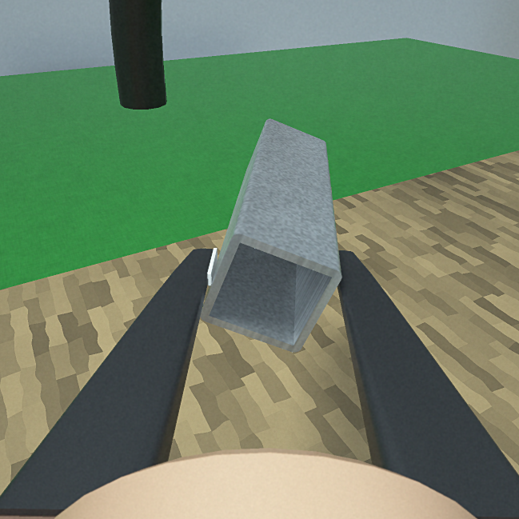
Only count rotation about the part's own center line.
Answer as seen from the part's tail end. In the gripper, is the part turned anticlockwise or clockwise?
clockwise
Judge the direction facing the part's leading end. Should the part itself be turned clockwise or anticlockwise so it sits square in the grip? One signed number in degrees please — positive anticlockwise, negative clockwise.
-21
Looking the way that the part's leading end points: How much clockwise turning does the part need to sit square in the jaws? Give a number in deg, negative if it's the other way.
-21
